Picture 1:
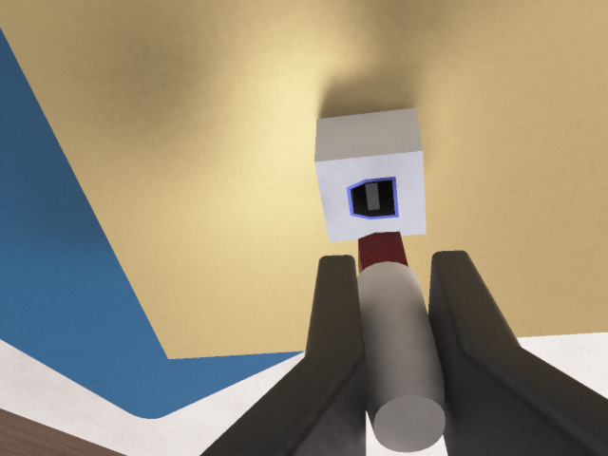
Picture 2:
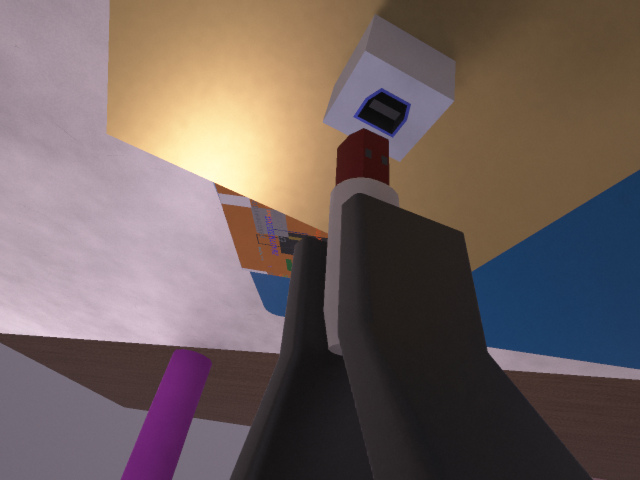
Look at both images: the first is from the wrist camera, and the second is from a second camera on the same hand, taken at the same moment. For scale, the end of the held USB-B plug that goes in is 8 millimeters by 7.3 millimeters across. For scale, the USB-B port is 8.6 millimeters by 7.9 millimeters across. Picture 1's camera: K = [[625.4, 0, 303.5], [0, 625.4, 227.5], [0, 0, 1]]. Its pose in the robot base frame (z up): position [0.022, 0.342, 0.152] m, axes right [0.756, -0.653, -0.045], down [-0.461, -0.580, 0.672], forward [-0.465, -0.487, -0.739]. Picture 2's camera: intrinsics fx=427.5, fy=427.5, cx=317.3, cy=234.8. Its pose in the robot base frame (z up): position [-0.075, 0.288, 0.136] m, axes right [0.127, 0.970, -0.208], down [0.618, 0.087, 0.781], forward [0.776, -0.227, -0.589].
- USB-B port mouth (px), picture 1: (372, 199)
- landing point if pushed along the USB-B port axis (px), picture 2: (372, 108)
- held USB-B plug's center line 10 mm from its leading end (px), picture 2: (364, 186)
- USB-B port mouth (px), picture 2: (384, 112)
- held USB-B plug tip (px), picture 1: (378, 250)
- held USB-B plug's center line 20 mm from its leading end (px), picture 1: (391, 323)
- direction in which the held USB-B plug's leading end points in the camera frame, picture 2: [0.06, -0.87, 0.48]

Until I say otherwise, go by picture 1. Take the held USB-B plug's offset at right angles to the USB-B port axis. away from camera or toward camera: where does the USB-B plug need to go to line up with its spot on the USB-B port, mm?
toward camera, 2.5 mm

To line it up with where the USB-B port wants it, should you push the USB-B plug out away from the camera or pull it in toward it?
Pull in
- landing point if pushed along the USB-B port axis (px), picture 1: (375, 209)
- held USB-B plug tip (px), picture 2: (365, 143)

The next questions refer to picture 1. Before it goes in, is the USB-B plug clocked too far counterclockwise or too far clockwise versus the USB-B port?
clockwise

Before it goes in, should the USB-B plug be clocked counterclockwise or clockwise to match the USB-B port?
counterclockwise

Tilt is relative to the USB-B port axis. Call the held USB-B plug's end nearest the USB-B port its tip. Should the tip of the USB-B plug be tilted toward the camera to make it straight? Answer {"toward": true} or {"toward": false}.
{"toward": true}
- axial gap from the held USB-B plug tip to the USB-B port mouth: 11.3 mm
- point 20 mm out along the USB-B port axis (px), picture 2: (371, 180)

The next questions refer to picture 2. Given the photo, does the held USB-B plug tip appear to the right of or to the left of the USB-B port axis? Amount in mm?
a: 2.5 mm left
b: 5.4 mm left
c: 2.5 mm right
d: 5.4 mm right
a

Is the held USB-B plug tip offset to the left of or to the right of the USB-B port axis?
left
